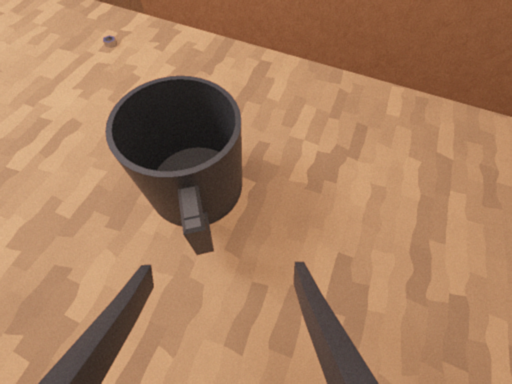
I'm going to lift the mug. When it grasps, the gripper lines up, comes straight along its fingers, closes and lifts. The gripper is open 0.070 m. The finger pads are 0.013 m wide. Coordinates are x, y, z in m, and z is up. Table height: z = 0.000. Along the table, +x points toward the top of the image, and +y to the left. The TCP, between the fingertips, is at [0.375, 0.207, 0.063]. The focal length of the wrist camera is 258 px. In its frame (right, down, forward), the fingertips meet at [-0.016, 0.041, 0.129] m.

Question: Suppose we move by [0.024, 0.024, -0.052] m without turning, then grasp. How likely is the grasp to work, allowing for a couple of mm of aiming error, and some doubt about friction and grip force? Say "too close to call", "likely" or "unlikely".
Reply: too close to call

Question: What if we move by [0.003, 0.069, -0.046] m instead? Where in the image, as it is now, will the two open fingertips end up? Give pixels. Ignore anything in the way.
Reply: [67, 283] and [177, 280]

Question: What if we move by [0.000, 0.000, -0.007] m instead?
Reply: [156, 278] and [291, 275]

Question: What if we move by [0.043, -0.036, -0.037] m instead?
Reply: [232, 222] and [330, 221]

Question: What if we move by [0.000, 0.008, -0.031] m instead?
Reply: [155, 285] and [272, 282]
